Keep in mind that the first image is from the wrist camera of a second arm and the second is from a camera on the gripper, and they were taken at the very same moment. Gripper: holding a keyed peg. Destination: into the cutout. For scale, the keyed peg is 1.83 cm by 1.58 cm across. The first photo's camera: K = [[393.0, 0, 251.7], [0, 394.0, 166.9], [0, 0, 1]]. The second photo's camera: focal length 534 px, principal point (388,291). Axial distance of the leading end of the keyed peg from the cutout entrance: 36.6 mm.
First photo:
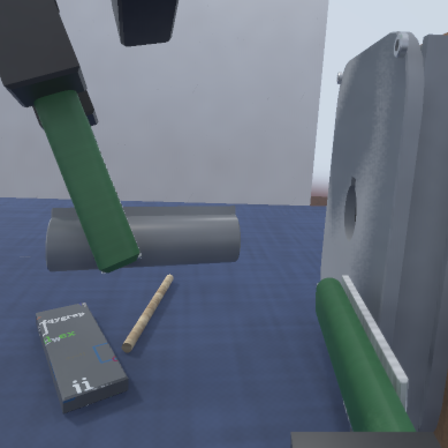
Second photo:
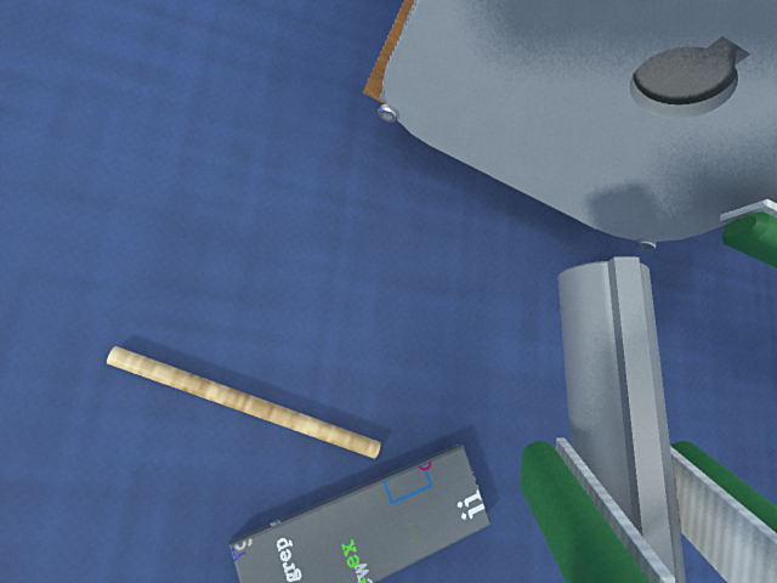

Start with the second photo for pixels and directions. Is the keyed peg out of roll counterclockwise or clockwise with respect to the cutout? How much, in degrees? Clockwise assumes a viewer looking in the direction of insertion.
counterclockwise, 17.7°
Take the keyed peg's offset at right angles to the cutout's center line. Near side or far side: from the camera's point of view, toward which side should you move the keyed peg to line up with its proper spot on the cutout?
Near side
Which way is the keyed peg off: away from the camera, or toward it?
away
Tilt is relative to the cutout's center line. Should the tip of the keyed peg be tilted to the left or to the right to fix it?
The tip should be tilted to the right.
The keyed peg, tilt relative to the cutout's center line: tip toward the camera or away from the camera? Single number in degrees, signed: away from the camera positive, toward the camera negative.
-12.3
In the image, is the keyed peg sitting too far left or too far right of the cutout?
Left
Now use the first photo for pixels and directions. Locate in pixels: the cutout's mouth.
(350,212)
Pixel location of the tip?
(234,237)
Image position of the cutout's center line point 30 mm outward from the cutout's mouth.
(257,205)
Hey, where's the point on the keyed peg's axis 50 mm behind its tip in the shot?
(70,243)
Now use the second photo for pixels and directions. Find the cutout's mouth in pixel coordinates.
(681,85)
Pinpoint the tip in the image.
(602,272)
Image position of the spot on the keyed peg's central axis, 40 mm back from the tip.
(624,500)
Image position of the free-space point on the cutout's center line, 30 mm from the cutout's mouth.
(657,220)
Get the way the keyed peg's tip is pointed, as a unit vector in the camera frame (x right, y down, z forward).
[0.00, -0.97, 0.23]
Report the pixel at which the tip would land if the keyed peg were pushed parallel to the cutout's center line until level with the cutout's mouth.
(634,117)
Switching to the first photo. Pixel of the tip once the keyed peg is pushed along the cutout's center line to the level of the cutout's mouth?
(346,247)
